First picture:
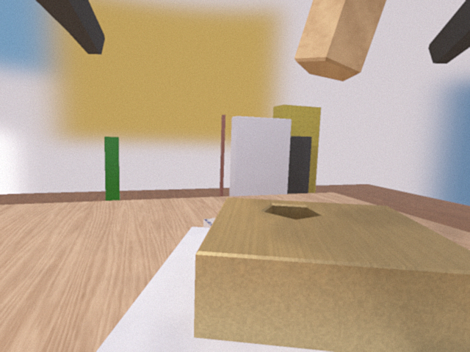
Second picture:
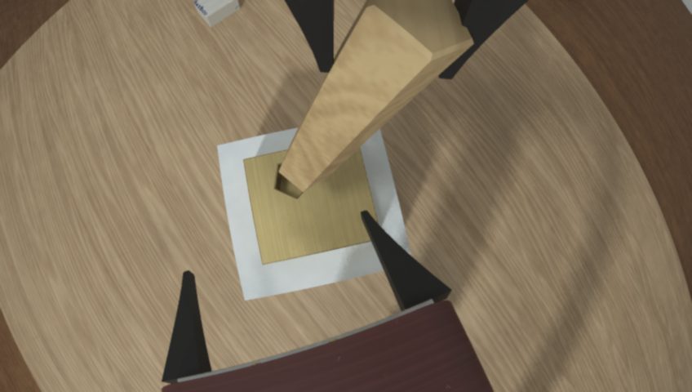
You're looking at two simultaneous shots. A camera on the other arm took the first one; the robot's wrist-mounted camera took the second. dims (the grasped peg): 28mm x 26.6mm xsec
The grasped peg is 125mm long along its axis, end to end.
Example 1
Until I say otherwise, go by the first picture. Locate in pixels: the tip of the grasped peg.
(325, 70)
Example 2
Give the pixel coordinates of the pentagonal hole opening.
(291, 210)
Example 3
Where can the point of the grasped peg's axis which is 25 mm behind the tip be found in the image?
(345, 12)
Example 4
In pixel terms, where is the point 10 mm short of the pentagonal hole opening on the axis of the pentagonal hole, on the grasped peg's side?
(293, 190)
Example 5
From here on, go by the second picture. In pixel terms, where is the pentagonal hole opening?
(292, 177)
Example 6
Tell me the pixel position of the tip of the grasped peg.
(303, 166)
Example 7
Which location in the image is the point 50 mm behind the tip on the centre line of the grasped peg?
(329, 131)
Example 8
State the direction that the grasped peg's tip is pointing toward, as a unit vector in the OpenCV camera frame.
[-0.33, 0.21, 0.92]
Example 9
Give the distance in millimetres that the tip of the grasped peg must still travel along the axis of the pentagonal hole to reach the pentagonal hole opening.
65 mm
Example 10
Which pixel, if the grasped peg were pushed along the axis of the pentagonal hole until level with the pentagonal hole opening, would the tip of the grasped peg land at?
(308, 188)
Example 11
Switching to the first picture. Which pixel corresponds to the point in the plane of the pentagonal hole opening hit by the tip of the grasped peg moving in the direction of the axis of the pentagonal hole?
(315, 216)
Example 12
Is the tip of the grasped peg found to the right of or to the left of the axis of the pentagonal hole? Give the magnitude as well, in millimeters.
Right, 11 mm
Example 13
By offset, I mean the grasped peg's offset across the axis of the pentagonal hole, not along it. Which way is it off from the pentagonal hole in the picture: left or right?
Right
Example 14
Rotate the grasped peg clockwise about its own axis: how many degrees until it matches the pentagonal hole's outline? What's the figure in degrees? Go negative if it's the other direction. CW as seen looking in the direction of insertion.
-14
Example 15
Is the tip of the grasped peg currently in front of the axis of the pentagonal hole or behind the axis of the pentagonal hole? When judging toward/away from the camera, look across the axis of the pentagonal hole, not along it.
In front
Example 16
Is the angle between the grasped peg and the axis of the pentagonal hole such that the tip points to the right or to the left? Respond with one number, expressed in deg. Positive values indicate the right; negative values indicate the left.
-15
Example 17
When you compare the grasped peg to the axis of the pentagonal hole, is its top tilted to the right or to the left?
Right
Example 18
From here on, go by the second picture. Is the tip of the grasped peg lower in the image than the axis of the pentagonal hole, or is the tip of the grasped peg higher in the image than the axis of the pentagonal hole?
Lower
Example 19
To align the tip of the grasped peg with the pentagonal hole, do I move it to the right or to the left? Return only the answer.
Left
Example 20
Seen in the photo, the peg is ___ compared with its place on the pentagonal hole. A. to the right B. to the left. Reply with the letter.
A
